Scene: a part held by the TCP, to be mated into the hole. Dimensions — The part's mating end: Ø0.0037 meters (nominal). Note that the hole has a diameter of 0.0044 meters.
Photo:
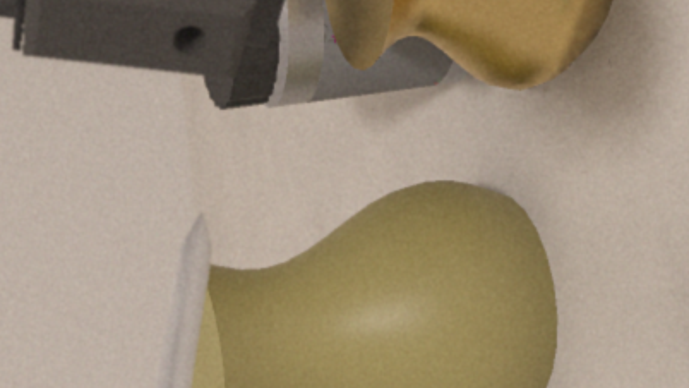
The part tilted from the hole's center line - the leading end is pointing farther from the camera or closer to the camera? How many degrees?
farther, 1°

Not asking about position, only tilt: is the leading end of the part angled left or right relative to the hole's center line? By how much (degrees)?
right, 9°

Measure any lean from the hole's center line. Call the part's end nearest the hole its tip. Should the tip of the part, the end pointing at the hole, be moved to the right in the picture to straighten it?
No

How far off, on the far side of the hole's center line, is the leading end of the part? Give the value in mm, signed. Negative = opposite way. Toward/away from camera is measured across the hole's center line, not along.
2.2

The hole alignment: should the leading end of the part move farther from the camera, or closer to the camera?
closer

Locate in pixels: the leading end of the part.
(201,214)

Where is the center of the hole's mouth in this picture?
(189,40)

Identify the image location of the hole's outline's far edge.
(190,54)

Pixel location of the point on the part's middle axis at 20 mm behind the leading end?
(179,348)

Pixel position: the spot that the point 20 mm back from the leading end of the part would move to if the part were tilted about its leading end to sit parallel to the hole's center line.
(210,350)

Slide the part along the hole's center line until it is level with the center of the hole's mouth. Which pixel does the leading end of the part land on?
(191,54)

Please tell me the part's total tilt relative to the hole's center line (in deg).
9°
